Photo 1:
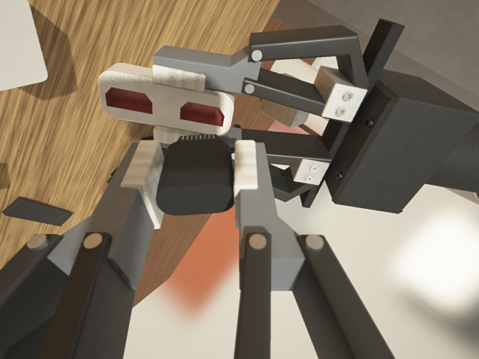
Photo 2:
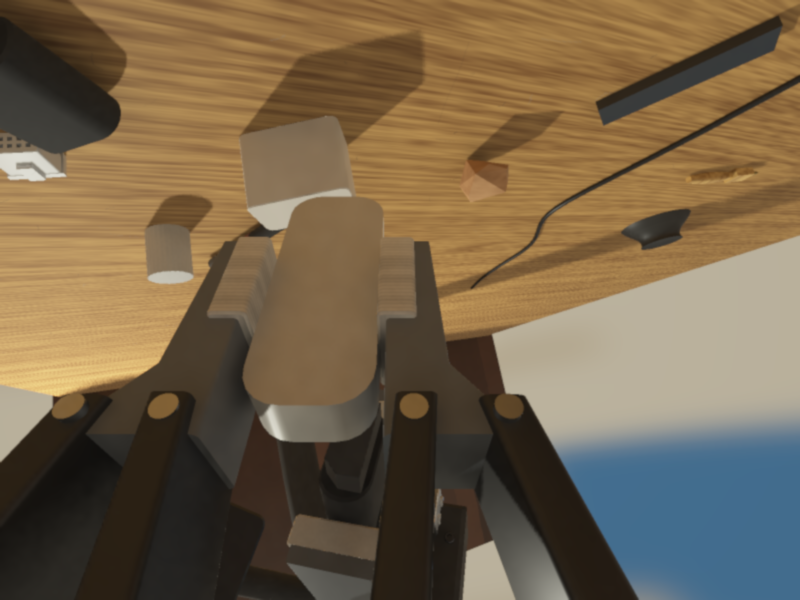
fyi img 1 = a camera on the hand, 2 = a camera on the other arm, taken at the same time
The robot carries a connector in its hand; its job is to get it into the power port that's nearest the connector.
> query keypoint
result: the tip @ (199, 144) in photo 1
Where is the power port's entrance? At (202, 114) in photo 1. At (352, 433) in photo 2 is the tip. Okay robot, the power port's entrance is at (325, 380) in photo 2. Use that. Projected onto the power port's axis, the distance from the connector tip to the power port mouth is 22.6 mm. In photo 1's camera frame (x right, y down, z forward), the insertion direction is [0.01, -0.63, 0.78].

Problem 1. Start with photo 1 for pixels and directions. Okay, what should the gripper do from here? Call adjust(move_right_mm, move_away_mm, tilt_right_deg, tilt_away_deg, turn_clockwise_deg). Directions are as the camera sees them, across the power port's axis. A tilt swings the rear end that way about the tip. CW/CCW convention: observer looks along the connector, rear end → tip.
adjust(-2.5, -4.5, -5, 1, 11)

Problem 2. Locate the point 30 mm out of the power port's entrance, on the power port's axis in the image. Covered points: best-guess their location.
(194, 143)

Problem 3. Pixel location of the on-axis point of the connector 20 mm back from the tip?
(198, 169)

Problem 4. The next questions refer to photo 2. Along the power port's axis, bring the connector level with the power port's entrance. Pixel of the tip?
(344, 387)

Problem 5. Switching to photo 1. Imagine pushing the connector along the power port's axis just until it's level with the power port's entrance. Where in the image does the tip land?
(205, 122)
